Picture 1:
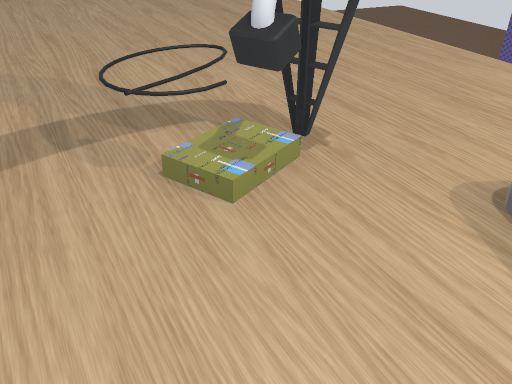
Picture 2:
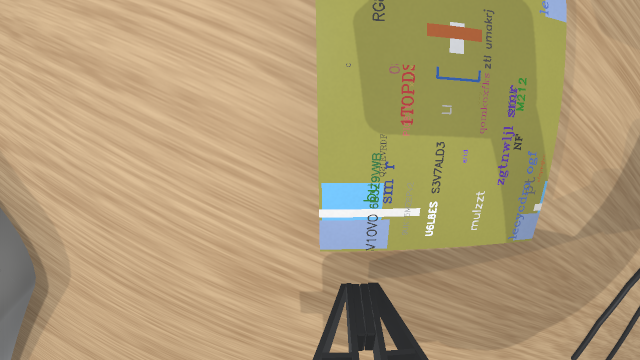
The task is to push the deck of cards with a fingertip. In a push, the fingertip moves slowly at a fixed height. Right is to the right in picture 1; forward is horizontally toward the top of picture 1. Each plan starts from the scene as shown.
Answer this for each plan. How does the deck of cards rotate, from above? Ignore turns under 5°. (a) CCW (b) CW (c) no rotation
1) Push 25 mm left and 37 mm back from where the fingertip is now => b
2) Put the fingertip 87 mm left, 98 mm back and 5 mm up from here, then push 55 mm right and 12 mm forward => a
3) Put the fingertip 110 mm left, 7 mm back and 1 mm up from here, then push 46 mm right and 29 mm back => c
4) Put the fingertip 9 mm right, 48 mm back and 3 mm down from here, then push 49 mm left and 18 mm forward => a
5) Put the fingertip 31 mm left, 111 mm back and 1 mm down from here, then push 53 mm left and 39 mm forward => b
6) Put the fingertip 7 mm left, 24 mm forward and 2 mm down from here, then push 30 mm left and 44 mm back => c
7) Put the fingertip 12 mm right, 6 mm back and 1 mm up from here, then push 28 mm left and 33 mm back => b
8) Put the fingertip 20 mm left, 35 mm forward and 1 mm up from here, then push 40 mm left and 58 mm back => a
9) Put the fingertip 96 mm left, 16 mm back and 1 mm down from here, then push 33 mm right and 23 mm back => c
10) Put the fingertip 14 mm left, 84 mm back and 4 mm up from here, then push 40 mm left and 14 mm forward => b
